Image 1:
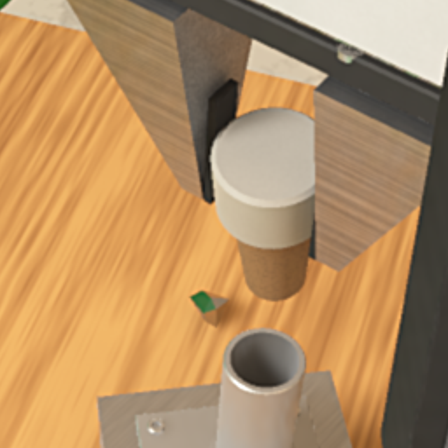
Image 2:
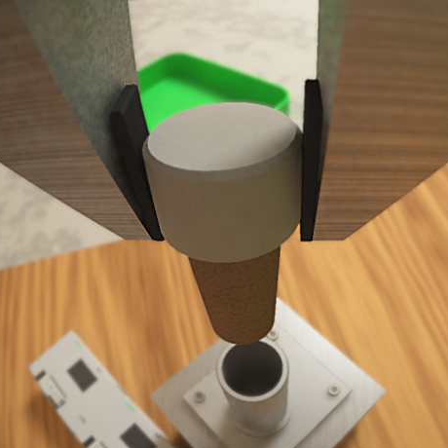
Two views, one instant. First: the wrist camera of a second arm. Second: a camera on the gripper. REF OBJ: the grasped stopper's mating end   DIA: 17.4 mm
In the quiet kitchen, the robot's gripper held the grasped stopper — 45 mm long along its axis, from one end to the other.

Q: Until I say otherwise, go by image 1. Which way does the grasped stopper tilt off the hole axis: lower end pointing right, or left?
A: Right
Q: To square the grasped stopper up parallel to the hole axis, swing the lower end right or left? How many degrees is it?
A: 5 deg left
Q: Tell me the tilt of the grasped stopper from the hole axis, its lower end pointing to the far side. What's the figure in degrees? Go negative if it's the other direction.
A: 10
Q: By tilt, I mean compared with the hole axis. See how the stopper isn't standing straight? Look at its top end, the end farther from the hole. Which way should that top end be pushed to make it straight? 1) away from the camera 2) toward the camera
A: 1
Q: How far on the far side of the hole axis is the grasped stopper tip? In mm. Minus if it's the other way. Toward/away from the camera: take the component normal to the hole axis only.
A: -0.1
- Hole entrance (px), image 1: (264, 359)
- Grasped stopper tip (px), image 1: (275, 274)
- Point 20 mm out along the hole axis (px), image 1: (271, 309)
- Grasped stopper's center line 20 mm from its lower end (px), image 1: (274, 225)
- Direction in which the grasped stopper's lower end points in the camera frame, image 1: [0.07, 0.40, 0.91]
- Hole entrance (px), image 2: (252, 367)
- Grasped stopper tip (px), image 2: (242, 318)
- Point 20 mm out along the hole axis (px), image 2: (247, 341)
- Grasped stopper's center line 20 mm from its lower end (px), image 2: (234, 253)
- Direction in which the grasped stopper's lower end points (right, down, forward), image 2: [0.01, 0.78, 0.62]
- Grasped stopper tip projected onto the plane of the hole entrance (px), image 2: (252, 367)
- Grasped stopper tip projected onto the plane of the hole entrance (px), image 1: (264, 360)
